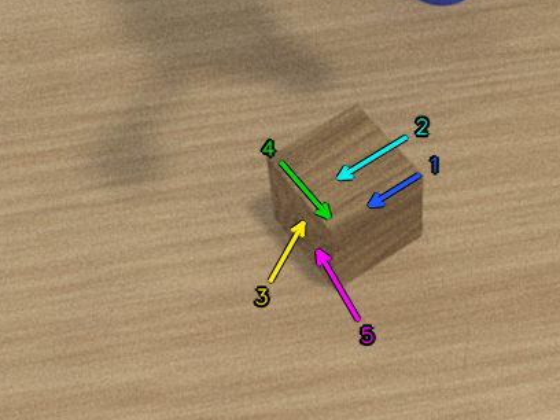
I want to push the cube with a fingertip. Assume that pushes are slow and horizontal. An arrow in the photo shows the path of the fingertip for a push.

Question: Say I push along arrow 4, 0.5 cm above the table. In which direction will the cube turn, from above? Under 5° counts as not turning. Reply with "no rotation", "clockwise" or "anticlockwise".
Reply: anticlockwise
